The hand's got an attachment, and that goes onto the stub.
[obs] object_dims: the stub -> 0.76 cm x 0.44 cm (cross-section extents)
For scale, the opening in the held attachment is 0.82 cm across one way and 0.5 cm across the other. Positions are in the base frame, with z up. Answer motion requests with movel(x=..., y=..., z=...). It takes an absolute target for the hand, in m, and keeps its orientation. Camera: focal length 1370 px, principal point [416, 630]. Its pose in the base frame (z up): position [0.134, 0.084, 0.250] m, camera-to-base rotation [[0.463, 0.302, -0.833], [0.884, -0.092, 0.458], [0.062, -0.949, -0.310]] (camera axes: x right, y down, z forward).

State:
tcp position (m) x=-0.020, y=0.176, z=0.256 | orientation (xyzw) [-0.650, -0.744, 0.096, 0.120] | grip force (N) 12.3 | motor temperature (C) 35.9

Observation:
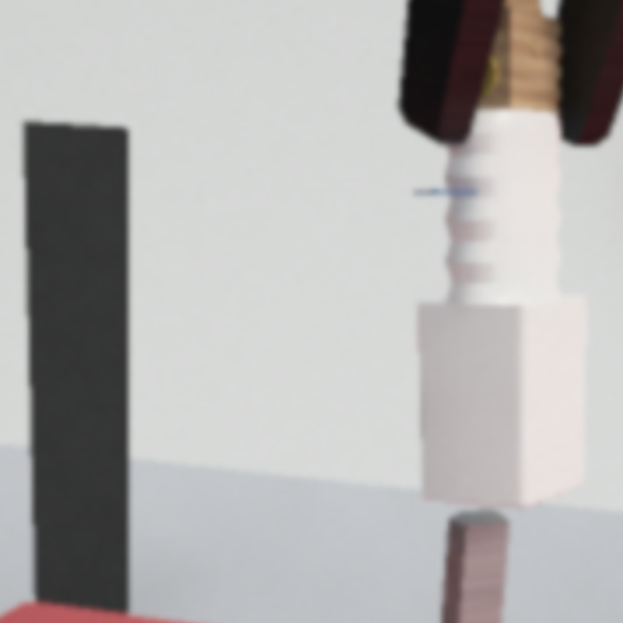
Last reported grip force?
12.3 N
